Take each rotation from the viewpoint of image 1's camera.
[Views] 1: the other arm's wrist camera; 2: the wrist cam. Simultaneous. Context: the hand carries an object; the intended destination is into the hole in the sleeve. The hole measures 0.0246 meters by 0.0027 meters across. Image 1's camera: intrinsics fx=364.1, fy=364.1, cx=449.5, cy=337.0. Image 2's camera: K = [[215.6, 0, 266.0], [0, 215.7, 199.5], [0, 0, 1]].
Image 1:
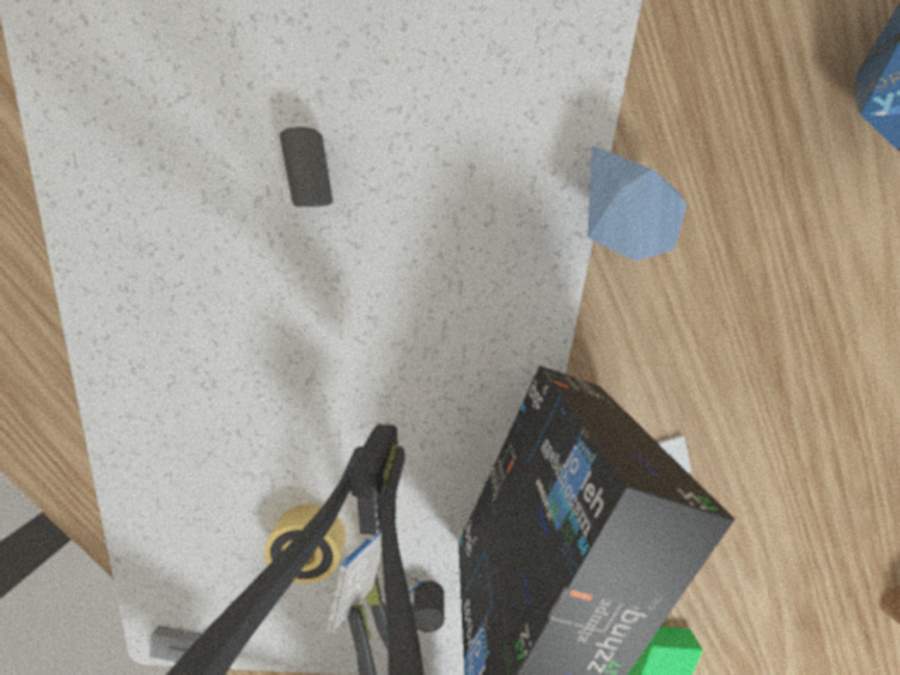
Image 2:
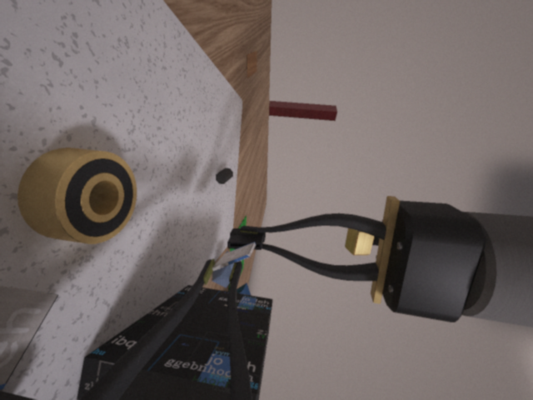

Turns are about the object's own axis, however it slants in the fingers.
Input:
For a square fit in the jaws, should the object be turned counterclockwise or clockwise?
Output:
counterclockwise

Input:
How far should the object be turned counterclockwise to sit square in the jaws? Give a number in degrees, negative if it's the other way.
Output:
23
